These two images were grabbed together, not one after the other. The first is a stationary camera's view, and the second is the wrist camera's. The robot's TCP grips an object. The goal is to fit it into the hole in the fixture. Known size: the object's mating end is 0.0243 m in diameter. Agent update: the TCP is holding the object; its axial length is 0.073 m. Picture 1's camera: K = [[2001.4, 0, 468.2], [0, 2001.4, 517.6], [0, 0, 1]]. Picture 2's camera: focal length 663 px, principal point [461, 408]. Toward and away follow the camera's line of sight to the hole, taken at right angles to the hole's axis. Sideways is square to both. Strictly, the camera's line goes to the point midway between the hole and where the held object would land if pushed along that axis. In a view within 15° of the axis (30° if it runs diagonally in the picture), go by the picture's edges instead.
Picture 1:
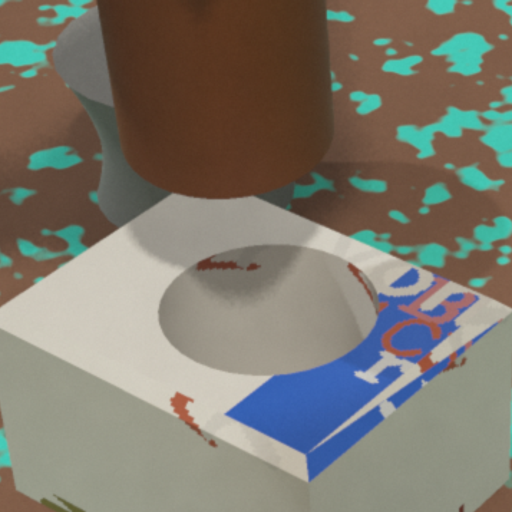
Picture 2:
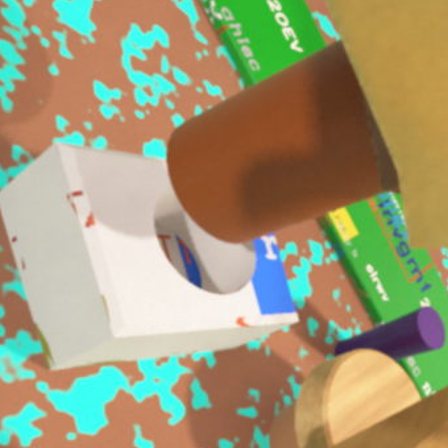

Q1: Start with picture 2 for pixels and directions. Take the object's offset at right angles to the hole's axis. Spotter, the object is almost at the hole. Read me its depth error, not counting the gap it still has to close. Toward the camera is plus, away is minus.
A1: +5.6 mm
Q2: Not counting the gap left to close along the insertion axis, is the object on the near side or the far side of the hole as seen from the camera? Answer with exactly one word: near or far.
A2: near
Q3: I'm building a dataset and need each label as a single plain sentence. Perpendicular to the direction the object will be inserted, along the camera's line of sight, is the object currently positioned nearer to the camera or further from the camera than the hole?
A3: It is positioned nearer to the camera.
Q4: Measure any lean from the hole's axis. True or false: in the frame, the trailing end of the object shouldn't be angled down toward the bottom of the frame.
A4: True
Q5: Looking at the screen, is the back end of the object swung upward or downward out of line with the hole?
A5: downward
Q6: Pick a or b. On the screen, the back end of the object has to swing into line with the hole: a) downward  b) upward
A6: b
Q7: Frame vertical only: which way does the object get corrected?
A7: Toward the bottom
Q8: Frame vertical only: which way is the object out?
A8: Toward the top
